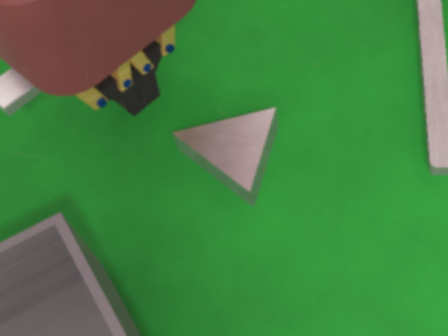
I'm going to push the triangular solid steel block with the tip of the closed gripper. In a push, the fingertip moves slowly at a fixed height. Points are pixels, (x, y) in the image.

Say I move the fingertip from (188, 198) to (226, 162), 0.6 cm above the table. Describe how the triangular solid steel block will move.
It slides along with almost no turn.
